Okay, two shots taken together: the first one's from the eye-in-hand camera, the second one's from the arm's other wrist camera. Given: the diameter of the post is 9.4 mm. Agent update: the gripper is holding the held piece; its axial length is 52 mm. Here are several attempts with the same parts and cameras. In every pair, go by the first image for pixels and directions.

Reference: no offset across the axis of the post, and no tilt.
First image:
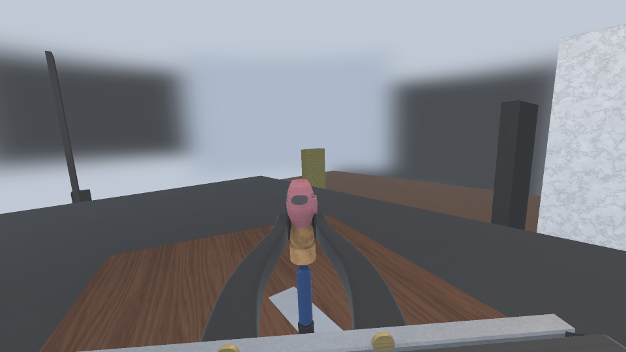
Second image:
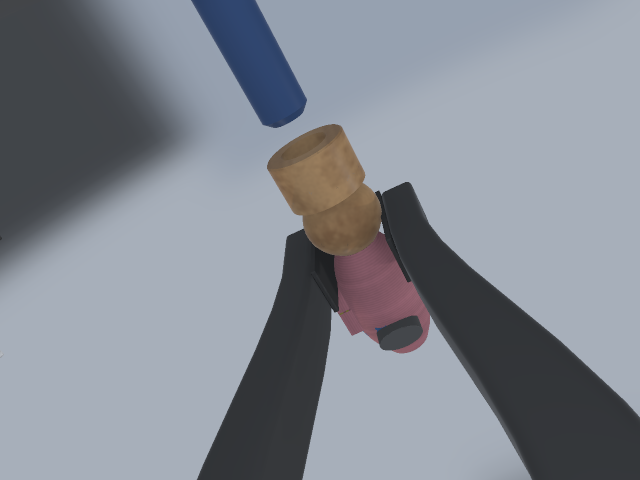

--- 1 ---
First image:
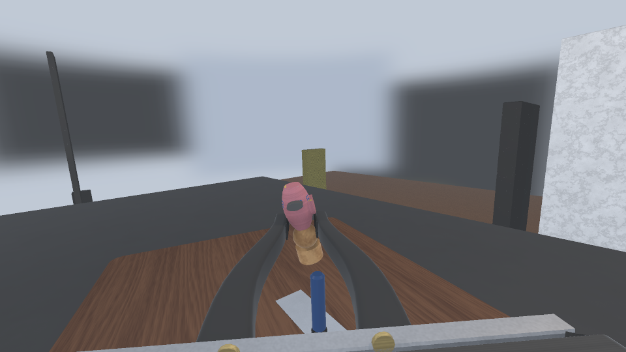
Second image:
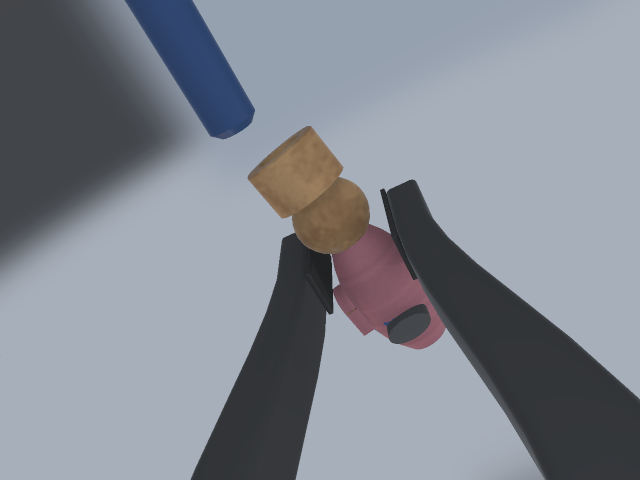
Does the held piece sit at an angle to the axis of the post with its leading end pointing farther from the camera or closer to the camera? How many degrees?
Farther, 7°

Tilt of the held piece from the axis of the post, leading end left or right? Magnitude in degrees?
Right, 11°

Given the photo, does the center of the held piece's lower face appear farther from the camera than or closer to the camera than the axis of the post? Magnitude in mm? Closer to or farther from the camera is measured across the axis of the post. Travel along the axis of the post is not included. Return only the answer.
Farther, 5.7 mm

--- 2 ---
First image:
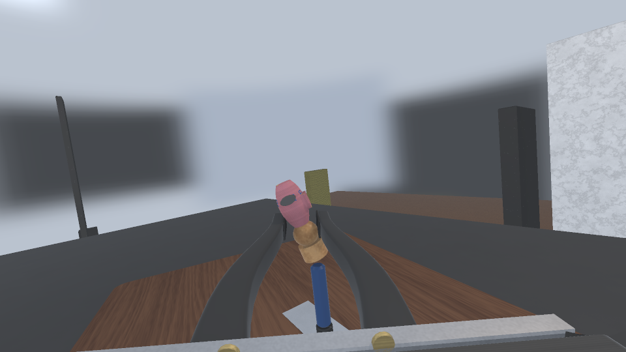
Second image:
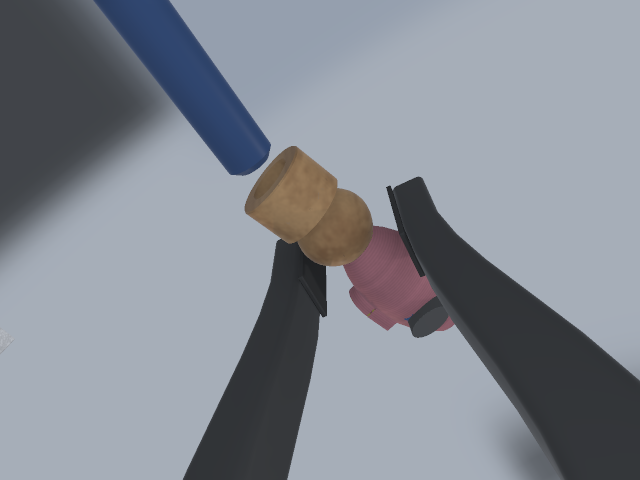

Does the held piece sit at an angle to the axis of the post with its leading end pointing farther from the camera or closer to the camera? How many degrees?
Farther, 2°

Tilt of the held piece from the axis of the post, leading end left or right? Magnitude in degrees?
Right, 17°

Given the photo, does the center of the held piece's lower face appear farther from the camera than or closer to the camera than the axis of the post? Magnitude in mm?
Farther, 2.3 mm

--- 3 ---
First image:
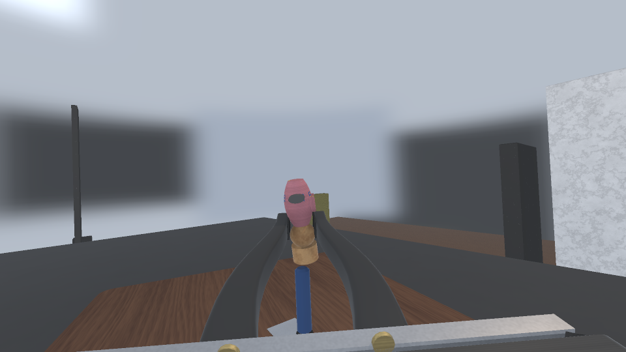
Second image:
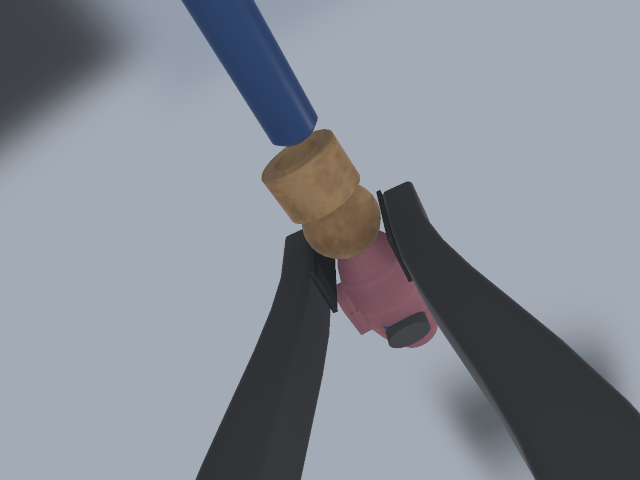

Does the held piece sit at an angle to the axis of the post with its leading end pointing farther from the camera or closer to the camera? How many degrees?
Farther, 8°

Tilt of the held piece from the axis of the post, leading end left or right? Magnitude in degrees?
Right, 5°

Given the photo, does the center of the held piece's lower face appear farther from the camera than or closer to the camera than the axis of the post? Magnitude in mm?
Farther, 2.6 mm

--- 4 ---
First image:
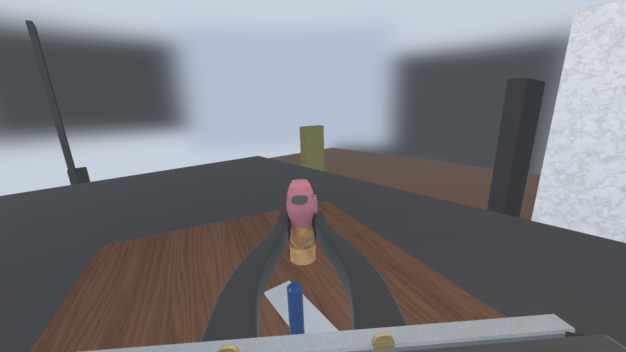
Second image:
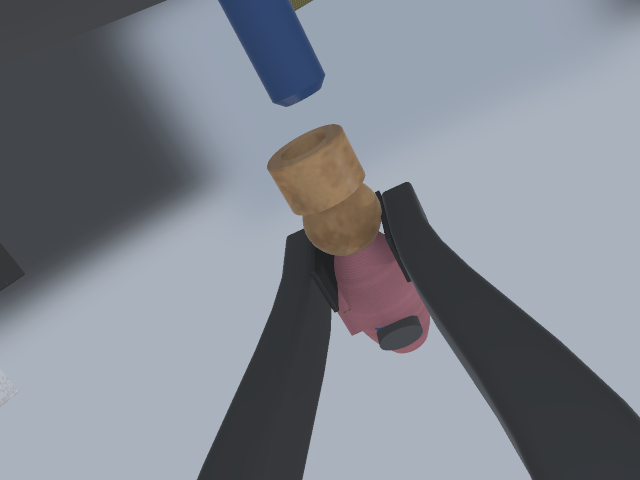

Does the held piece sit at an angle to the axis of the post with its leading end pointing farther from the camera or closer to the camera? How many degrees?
Closer, 5°

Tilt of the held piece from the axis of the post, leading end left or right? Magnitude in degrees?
0°

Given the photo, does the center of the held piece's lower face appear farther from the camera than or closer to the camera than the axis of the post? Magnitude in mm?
Farther, 12.6 mm
